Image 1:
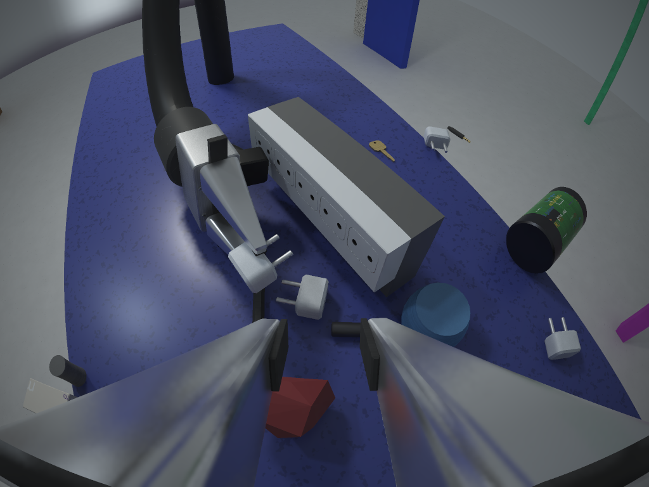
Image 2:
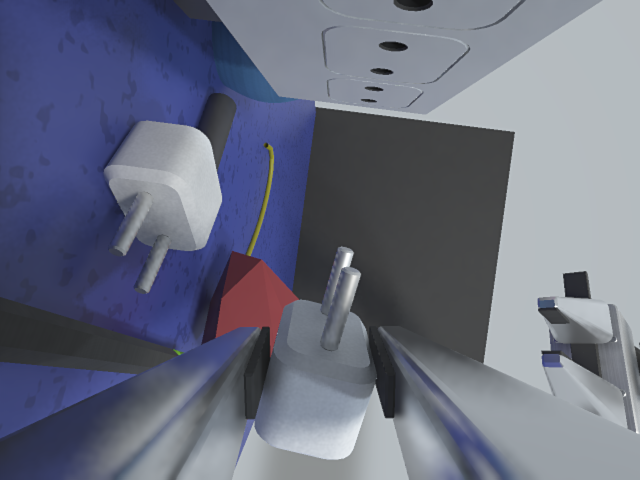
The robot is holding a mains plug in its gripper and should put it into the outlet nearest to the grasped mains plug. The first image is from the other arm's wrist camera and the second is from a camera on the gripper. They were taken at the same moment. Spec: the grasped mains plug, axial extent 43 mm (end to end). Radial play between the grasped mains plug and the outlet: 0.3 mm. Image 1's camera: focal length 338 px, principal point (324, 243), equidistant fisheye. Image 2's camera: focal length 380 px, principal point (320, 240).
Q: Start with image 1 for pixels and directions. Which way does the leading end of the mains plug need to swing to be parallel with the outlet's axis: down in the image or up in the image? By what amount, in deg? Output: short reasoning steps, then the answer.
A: Leading end at (284, 244)
30 mm back along its center line: (253, 265)
If it were straight, that would be at (252, 262)
The difference has a component of 3.8 px down in the image
At about 1.3 px/mm, that's 3.8 / 1.3 = 2.9 mm
Its rear end leans asin(2.9 / 30) = 6° that way, so its leading end points up in the image
Final answer: 6 degrees down
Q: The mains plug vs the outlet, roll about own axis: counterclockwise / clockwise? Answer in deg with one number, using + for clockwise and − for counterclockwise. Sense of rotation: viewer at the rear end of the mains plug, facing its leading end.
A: 3
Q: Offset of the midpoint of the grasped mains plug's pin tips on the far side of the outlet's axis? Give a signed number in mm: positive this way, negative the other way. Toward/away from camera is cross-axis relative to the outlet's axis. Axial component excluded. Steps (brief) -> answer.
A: Image 1: leading end at (284, 244), outlet at (332, 218)
Image 2: leading end at (348, 258), outlet at (386, 60)
Let g be the gap along the axis, d the offset away from image 1's camera, and s the offset downward in image 1
s ≈ 0.0 mm
In image 1 it looks 42.3 mm out along the axis: 0.9 g + 0.43 d = 42.3
In image 2 it looks -2.1 mm across the axis (right is positive): -0.79 d - 0.61 s = -2.1
Solving: g = 45.7 mm, d = 2.7 mm
Final answer: 2.7
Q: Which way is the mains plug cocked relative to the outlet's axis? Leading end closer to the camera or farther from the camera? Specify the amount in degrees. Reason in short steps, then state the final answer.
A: If it were straight, the mains plug would be seen about 74° from end-on
It's seen about 80° from end-on
Its rear end leans 80 - 74 = 6° farther from the camera, so its leading end points closer to the camera
Final answer: 6 degrees closer
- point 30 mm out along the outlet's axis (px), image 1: (302, 234)
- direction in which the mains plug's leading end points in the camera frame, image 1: [0.79, -0.55, 0.27]
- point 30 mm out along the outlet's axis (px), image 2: (367, 194)
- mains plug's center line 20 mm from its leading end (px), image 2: (326, 332)
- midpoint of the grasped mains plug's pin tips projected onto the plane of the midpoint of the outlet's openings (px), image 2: (377, 57)
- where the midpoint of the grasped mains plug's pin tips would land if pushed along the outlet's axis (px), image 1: (331, 219)
